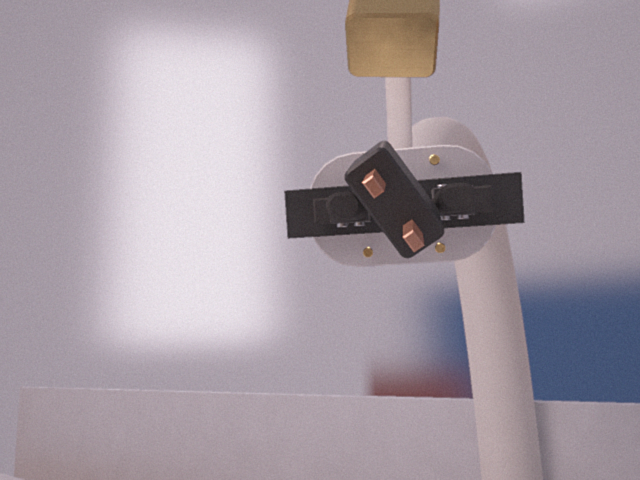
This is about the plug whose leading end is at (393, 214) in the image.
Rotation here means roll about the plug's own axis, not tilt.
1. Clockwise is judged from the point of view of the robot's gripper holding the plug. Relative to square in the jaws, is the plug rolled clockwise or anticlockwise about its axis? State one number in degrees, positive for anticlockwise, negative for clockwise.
-32

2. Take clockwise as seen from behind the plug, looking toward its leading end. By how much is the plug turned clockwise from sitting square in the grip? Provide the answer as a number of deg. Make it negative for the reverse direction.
32

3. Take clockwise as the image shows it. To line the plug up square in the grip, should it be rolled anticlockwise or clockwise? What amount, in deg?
32 deg clockwise

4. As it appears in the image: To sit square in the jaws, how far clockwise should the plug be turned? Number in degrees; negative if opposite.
32
